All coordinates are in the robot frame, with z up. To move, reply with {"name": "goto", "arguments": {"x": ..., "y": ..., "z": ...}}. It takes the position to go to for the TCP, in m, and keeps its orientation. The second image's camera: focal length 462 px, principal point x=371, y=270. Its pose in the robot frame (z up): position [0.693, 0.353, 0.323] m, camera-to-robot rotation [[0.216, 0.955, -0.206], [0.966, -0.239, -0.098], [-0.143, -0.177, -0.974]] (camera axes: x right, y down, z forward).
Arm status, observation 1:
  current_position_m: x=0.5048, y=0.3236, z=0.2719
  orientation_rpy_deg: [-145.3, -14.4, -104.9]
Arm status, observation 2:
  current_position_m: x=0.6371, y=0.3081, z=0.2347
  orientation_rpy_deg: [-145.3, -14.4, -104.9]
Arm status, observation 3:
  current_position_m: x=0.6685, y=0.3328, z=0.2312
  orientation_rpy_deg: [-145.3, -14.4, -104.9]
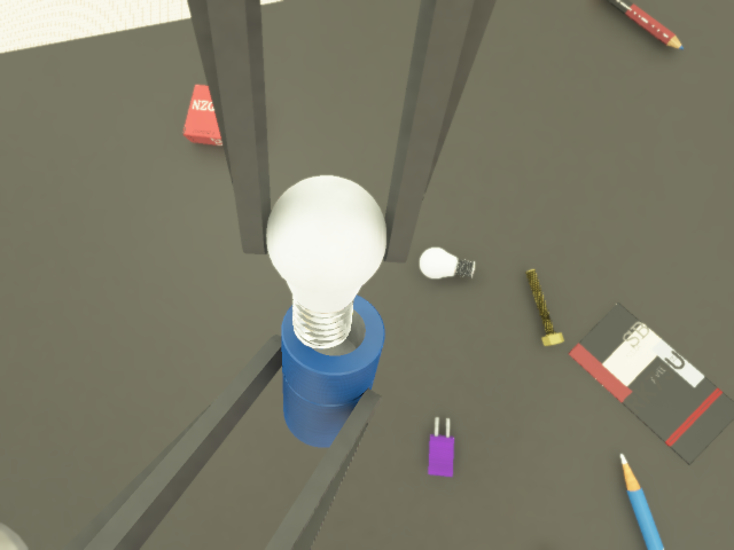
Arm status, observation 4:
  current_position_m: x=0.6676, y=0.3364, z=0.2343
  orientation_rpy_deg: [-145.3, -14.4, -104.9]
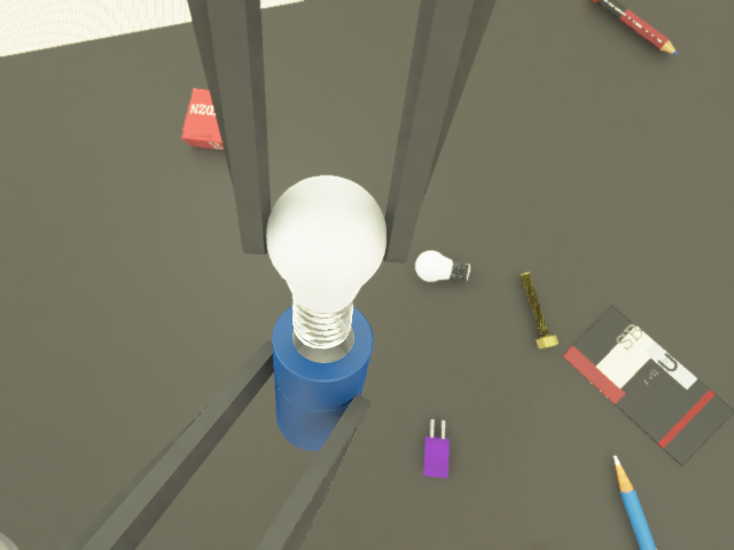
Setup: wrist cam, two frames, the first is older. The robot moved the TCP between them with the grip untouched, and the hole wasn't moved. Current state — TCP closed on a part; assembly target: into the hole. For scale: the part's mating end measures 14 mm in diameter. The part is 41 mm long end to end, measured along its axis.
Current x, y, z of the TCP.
x=0.6676, y=0.3364, z=0.2343

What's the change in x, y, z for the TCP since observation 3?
x=-0.0009, y=0.0036, z=0.0031
